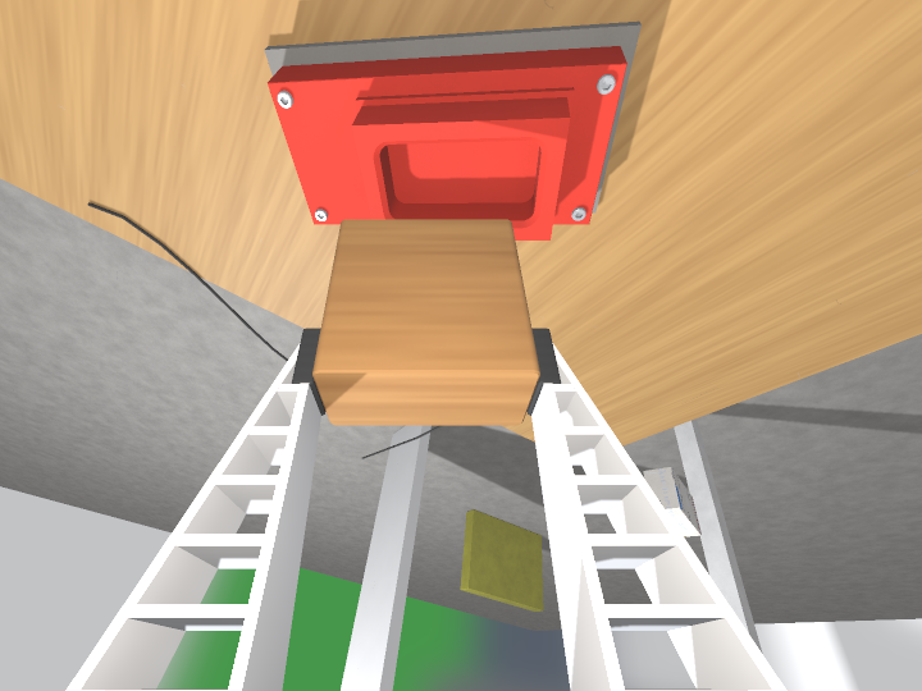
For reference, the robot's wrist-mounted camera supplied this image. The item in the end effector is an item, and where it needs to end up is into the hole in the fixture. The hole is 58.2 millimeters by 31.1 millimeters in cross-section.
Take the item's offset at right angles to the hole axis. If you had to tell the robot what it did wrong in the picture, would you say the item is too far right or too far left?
I'd say it's too far left.
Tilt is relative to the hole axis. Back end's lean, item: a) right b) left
a
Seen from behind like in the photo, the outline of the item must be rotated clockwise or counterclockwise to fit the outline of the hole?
counterclockwise
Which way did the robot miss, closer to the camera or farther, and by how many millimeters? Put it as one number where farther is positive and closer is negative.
+2.0 mm
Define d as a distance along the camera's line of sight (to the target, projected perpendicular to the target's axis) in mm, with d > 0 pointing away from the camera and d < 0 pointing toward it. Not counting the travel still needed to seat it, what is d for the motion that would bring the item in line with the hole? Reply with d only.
-2.0
